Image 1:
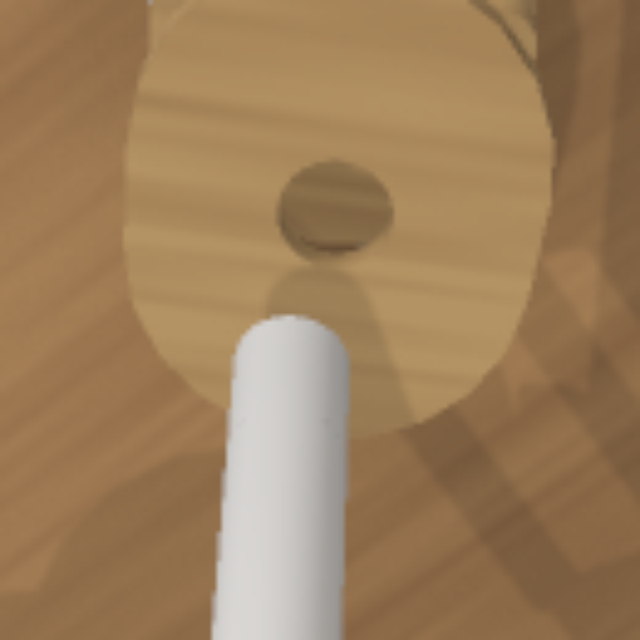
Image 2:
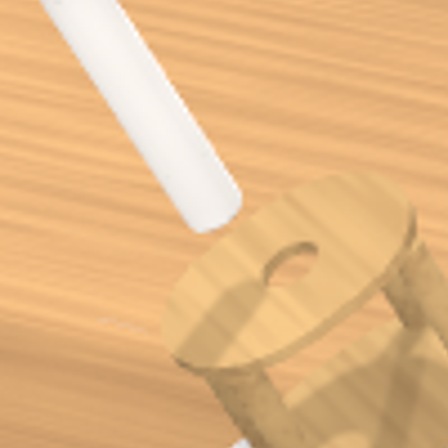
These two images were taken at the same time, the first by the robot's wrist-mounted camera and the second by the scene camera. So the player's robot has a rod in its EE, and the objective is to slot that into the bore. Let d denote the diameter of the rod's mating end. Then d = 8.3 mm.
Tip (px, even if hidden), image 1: (292, 362)
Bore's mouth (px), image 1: (335, 216)
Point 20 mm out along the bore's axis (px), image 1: (329, 391)
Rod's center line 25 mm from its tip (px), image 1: (278, 609)
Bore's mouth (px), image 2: (289, 264)
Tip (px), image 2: (216, 212)
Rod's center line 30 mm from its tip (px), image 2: (108, 46)
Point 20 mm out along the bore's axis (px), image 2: (220, 157)
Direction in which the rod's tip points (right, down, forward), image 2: [0.48, 0.69, 0.54]
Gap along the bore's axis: 12.0 mm
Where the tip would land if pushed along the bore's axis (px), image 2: (258, 276)
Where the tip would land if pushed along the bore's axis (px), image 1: (297, 261)

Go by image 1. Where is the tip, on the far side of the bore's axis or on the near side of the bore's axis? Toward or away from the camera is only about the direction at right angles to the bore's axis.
Far side

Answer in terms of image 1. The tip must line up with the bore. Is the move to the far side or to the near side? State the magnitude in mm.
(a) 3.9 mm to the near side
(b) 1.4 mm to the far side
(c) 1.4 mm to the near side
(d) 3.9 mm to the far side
a

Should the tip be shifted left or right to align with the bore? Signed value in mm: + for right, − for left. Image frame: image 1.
2.7

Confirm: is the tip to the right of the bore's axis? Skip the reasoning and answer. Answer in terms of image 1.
No

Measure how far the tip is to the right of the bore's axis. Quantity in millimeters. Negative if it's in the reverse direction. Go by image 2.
-4.4

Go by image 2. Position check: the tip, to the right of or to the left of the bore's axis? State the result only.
Left
